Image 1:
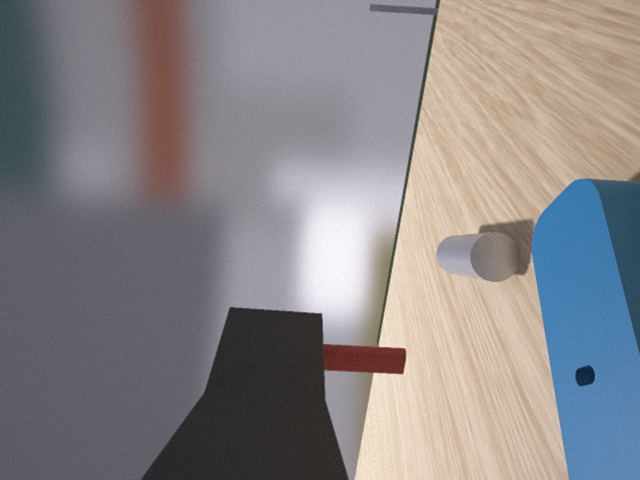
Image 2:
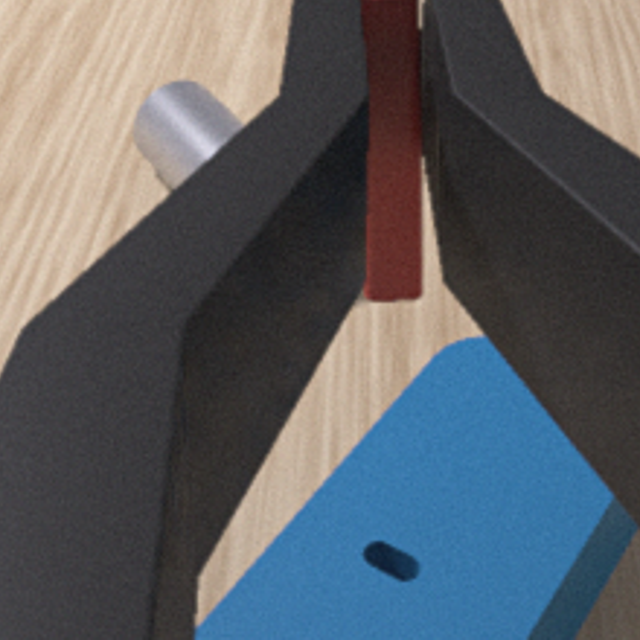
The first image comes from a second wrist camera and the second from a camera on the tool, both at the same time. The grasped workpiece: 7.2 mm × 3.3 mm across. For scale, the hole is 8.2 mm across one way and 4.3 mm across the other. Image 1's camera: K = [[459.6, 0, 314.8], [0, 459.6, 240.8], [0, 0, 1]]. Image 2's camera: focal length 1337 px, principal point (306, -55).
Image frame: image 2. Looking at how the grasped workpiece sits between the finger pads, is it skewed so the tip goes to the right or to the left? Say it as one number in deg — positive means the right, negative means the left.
+2
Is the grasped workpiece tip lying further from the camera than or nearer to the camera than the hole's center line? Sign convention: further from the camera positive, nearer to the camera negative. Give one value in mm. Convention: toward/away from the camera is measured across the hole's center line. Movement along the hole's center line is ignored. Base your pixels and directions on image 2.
+0.7
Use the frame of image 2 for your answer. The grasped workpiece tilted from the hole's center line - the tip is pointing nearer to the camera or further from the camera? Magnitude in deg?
0°
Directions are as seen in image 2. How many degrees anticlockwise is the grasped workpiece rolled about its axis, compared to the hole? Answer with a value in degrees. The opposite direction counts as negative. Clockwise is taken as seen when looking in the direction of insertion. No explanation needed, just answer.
+36
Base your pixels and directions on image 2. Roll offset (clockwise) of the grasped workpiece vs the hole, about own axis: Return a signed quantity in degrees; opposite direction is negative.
-36
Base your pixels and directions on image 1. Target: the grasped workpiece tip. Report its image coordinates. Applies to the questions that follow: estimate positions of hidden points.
(404, 361)
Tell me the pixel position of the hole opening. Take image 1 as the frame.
(584, 376)
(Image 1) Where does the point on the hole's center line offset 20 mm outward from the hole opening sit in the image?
(500, 370)
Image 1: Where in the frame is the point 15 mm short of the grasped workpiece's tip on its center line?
(340, 358)
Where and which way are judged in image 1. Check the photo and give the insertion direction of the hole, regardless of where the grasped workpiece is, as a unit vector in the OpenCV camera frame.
[1.00, 0.06, 0.00]
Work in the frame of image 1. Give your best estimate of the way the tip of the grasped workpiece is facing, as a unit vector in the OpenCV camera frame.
[1.00, 0.05, 0.00]
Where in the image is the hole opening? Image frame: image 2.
(391, 560)
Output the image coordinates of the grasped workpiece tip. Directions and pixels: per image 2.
(393, 293)
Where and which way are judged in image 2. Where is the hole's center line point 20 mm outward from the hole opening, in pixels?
(390, 444)
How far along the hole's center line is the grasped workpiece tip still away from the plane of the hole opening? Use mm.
42.8 mm
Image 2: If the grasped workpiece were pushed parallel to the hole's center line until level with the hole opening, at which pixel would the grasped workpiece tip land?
(396, 556)
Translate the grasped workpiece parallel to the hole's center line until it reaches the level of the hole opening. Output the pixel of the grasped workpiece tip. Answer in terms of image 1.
(584, 372)
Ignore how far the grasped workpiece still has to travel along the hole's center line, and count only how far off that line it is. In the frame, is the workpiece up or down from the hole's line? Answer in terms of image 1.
It's up from the line in the frame.
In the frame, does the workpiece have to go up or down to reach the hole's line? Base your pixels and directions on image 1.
It has to go down in the frame.
